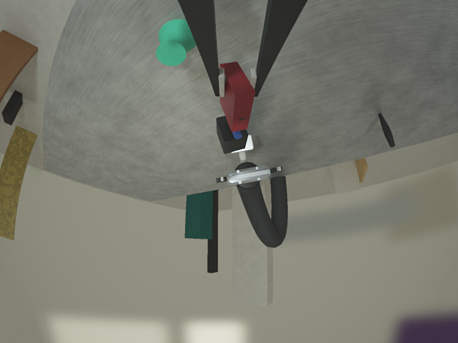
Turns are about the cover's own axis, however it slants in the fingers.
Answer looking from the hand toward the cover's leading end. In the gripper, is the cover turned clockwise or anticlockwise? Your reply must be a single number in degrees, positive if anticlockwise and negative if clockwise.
18
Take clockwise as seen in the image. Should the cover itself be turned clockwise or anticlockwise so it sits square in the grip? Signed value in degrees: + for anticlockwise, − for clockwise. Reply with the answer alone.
-18
